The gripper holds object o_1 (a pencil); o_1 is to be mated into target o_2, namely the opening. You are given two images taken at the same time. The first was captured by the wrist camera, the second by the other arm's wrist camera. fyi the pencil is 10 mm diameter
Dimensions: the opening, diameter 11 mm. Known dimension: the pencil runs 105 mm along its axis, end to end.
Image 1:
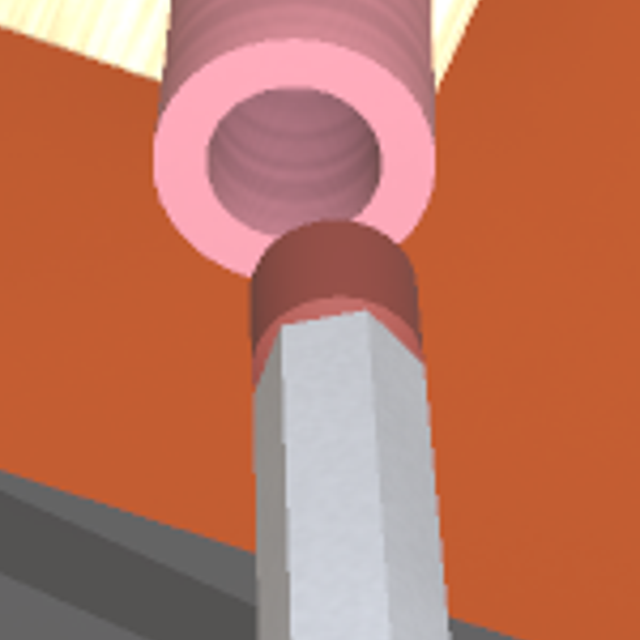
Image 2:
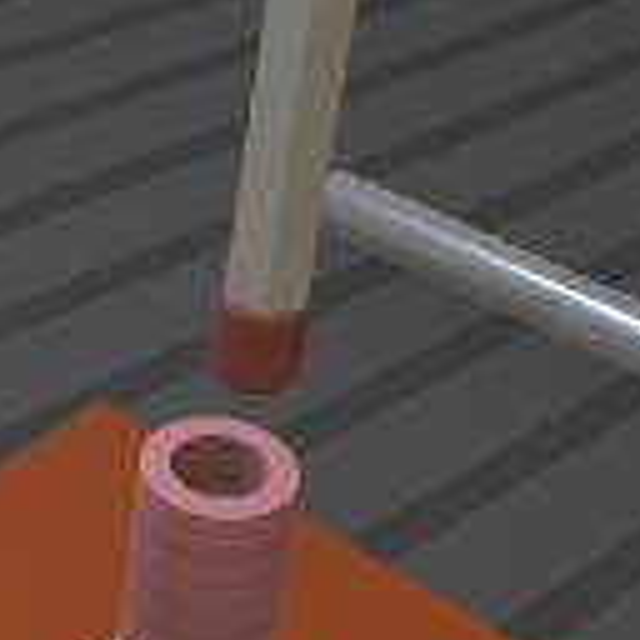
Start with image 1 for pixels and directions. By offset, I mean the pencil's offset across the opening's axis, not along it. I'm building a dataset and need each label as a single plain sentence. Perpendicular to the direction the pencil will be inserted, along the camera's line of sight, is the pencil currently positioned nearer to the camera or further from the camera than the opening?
It is positioned further from the camera.
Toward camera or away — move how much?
1.6 mm toward the camera.
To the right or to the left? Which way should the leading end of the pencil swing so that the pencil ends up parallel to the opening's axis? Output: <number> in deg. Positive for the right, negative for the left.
+3
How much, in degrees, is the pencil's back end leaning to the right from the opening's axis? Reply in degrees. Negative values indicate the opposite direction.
+3
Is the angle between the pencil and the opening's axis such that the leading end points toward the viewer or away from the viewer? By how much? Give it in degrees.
0°
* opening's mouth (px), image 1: (294,163)
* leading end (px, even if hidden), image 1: (333,282)
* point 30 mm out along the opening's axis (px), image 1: (280,438)
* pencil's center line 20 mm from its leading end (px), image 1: (344,476)
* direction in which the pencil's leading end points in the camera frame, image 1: [-0.05, -0.47, 0.88]
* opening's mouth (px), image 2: (219,466)
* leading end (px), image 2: (253,374)
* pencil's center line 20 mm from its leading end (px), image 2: (278,212)
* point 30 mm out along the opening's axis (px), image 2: (251,233)
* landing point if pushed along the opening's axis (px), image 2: (241,456)
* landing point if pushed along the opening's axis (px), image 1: (336,187)
